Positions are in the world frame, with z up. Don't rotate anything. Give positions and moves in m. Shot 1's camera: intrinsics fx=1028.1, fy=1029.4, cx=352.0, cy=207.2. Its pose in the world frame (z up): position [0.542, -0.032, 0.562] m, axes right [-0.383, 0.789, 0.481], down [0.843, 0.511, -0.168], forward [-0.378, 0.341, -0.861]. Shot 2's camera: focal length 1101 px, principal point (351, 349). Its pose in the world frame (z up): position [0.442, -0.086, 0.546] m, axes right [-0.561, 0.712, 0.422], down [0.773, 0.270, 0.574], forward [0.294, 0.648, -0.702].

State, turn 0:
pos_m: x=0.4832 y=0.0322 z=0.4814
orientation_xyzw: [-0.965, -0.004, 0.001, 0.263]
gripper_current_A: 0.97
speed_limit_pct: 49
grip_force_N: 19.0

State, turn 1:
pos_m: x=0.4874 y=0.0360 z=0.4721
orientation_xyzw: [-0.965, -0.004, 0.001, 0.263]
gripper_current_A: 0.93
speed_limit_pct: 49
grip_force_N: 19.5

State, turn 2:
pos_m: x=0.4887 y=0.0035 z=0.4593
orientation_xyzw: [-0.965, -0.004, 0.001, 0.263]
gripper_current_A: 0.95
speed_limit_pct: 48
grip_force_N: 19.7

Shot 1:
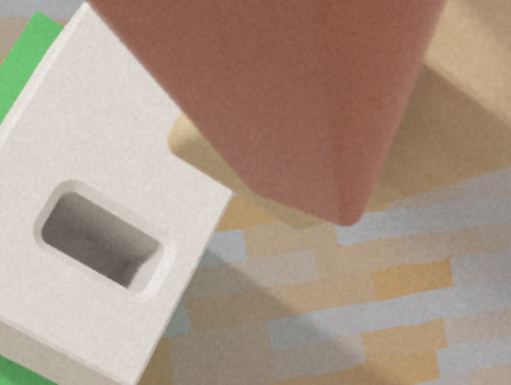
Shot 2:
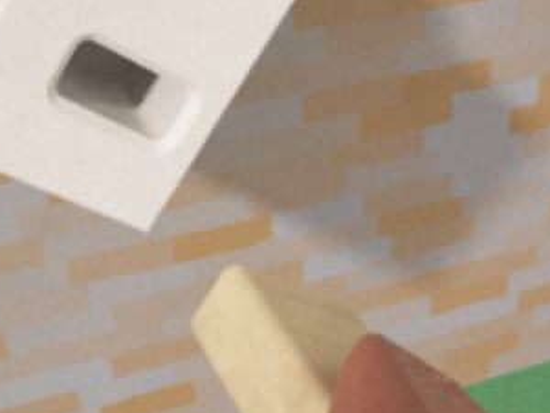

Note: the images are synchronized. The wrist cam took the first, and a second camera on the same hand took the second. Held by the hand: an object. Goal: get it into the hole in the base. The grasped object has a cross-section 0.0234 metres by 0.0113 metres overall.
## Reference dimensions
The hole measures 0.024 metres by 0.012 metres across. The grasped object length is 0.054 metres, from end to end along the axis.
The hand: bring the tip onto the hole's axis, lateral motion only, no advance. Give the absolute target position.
x=0.4891 y=0.0046 z=0.4593
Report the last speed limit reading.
48%
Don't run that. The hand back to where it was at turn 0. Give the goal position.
x=0.4832 y=0.0322 z=0.4814
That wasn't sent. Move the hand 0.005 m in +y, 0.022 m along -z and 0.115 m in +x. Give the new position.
x=0.6037 y=0.0085 z=0.4373
